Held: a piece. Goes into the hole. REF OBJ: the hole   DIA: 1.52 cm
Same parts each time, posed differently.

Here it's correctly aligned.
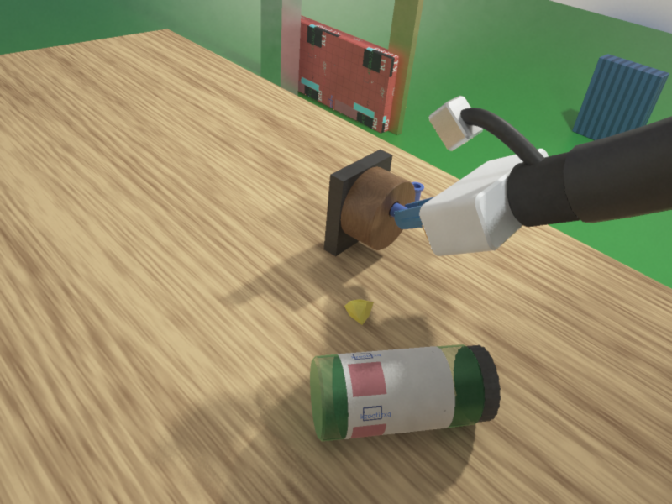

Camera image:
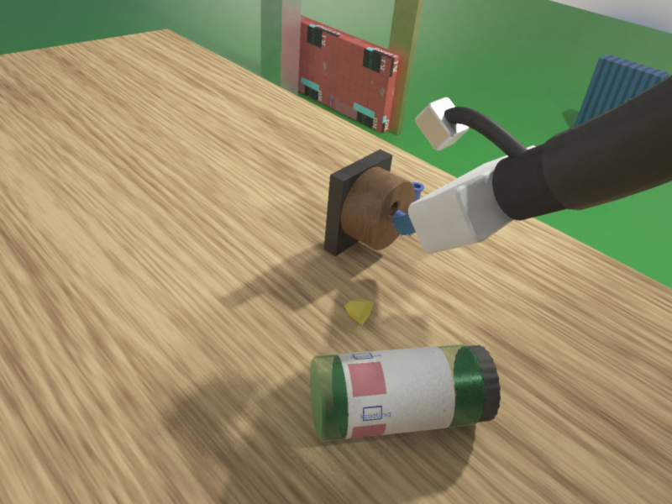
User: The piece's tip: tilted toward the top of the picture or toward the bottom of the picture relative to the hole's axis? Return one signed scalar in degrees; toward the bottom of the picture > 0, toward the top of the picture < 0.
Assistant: -5
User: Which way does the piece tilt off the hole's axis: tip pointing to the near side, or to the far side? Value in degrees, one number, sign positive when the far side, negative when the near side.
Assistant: -14
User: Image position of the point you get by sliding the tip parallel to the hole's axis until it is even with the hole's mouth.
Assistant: (393, 214)

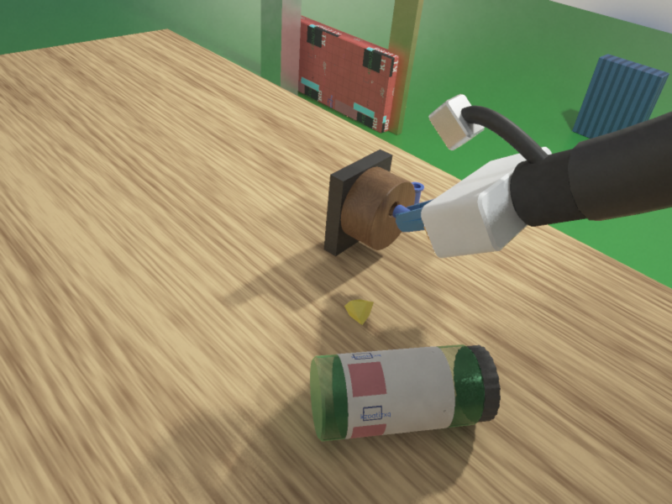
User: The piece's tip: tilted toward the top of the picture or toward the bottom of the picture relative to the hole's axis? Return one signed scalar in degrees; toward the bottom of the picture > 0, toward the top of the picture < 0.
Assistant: -3
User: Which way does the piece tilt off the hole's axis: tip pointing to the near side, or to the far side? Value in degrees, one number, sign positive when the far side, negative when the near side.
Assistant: +7
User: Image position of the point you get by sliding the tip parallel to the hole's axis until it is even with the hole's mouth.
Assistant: (391, 208)

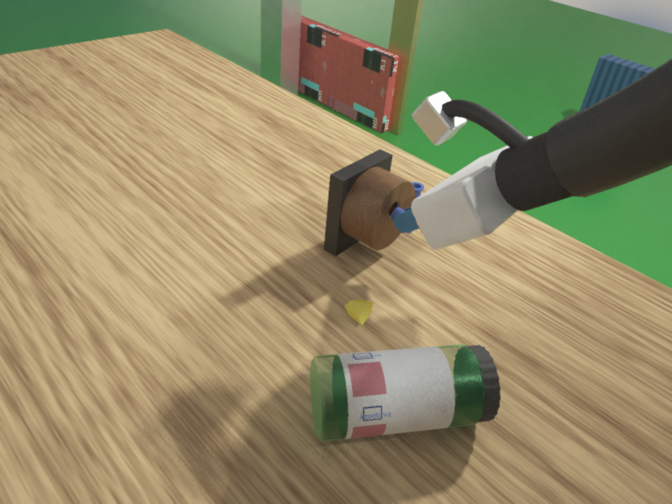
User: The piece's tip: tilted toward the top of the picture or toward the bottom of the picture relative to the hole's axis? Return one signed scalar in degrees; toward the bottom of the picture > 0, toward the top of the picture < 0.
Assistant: -8
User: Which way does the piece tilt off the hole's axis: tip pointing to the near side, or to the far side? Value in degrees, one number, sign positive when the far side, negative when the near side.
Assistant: -6
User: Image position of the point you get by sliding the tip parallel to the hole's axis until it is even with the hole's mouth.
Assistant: (393, 211)

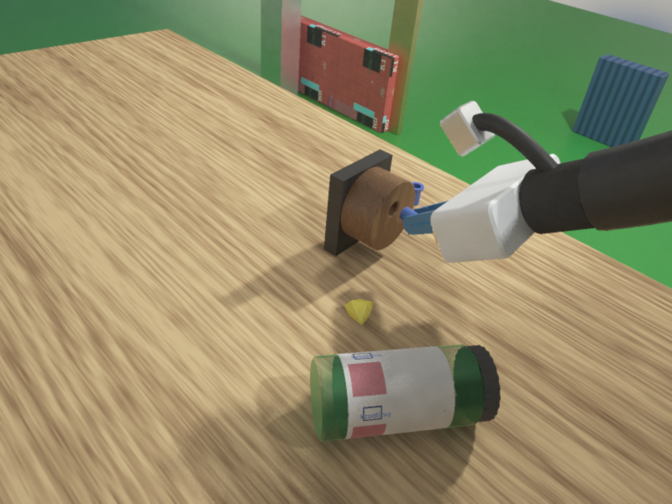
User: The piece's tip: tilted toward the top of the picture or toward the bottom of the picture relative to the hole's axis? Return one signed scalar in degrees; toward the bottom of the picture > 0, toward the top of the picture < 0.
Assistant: -5
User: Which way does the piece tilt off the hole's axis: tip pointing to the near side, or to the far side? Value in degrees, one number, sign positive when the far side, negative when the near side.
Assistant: +8
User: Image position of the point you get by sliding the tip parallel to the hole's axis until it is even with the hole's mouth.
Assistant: (395, 208)

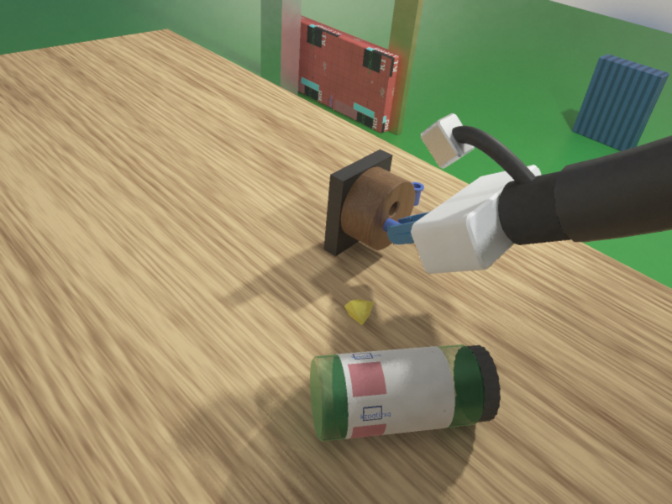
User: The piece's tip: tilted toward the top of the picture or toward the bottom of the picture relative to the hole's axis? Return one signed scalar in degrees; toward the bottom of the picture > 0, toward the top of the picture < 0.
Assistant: +1
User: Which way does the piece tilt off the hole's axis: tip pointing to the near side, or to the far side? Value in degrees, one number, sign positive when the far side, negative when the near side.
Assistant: -2
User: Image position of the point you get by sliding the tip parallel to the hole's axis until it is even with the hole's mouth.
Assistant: (385, 223)
